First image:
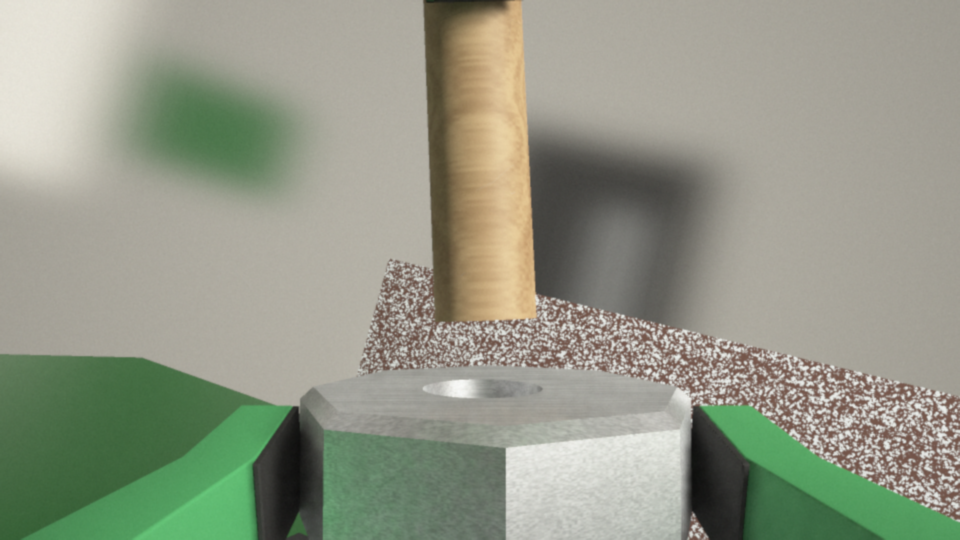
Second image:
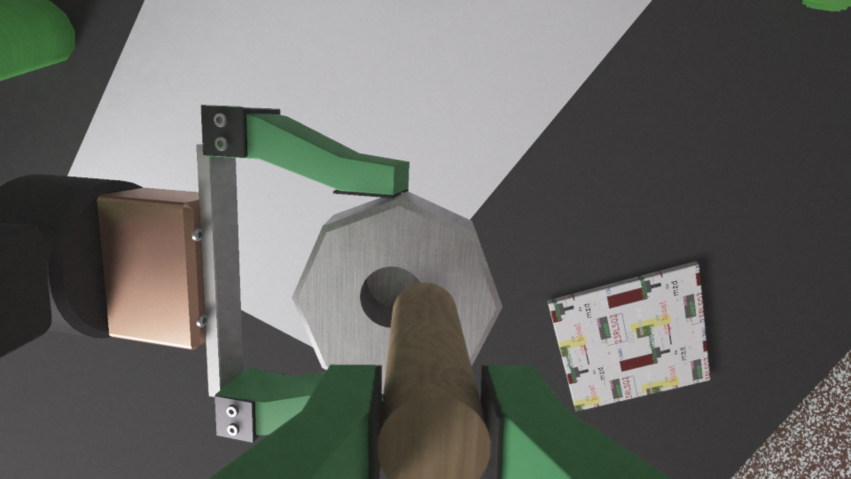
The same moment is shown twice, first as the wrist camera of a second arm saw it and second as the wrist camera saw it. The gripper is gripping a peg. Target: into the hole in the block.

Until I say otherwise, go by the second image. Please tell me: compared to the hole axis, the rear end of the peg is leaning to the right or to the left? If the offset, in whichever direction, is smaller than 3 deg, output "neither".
neither
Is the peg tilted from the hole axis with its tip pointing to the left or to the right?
Left
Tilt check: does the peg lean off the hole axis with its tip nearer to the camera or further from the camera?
Further
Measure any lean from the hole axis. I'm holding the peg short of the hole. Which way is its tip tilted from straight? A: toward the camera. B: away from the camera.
B
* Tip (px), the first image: (485, 319)
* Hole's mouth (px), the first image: (482, 387)
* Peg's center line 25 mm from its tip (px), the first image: (480, 198)
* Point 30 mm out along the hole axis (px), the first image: (482, 226)
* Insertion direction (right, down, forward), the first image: [0.00, 1.00, -0.04]
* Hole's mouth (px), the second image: (392, 297)
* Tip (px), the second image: (424, 313)
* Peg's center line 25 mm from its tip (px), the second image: (426, 342)
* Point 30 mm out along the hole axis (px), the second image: (384, 331)
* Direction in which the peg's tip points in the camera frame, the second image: [-0.01, -0.18, 0.98]
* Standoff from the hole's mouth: 12.1 mm
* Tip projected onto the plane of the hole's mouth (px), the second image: (425, 301)
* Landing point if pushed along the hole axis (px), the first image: (485, 379)
